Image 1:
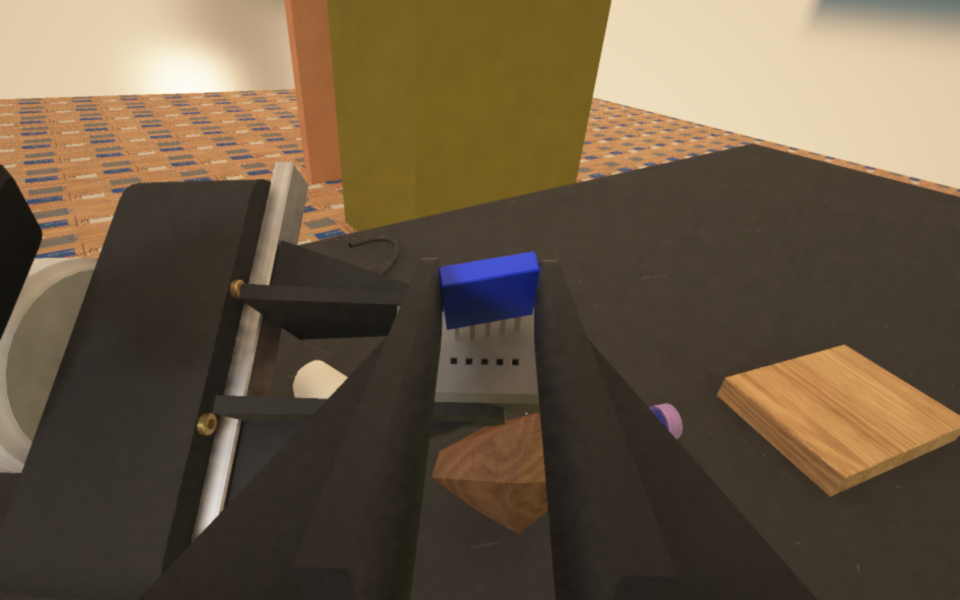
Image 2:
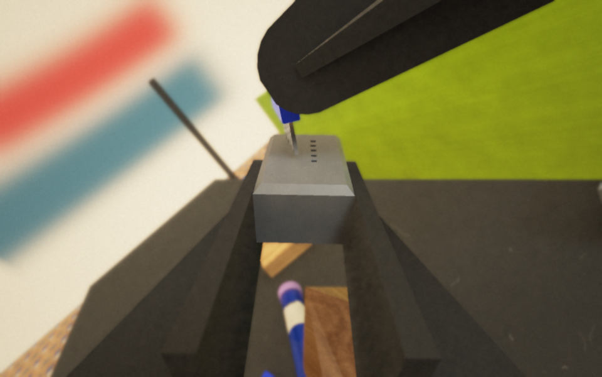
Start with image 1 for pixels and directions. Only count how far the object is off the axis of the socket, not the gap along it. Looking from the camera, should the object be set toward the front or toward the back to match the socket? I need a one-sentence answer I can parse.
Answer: It should be set toward the front.

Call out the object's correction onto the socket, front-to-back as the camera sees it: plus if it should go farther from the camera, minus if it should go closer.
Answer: -6.1 mm

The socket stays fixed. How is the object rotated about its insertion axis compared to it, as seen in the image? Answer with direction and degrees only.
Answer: counterclockwise 13.2 degrees

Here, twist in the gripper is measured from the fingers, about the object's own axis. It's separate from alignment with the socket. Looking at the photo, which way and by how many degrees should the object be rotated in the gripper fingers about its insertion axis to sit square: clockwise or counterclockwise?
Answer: clockwise, 13.2°

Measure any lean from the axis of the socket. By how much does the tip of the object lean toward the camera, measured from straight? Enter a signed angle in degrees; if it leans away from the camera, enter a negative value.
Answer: 10.4°
